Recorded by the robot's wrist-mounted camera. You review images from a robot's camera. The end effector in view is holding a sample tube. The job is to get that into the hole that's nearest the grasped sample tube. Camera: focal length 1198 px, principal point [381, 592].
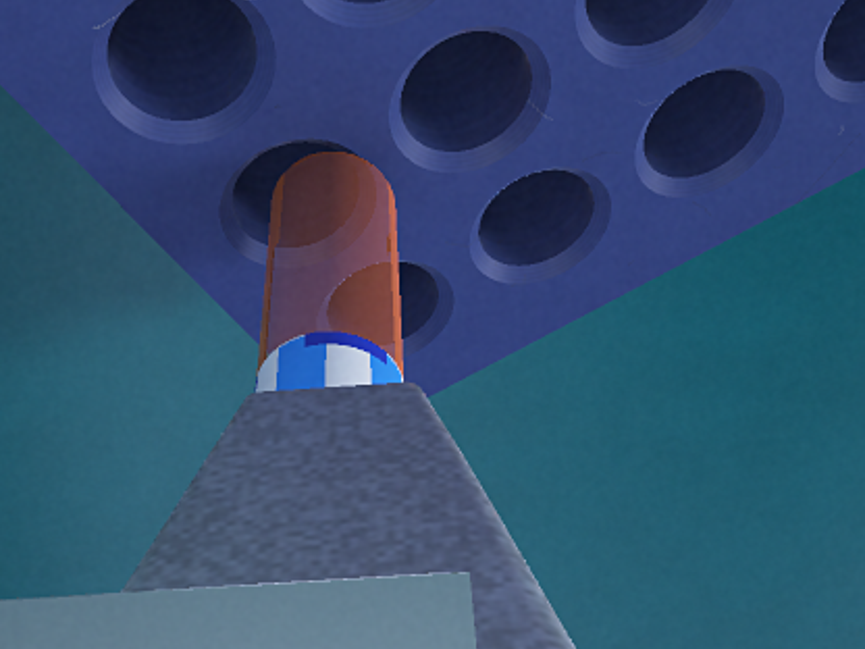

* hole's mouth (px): [298, 206]
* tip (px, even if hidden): [333, 205]
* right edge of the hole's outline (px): [361, 187]
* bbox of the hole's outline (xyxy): [234, 151, 362, 257]
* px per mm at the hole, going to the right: 8.3
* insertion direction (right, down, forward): [-0.23, -0.83, 0.50]
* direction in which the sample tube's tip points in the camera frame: [-0.02, -0.74, 0.67]
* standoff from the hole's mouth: 2 mm
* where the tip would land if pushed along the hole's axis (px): [330, 194]
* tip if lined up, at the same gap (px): [302, 218]

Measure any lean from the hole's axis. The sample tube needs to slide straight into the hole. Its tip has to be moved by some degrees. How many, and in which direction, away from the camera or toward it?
13 degrees, toward the camera.

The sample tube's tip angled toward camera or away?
away

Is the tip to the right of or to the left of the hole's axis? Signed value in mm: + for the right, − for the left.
4

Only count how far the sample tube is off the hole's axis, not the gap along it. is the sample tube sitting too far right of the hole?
yes

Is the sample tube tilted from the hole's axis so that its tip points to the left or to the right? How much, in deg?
right, 10 degrees
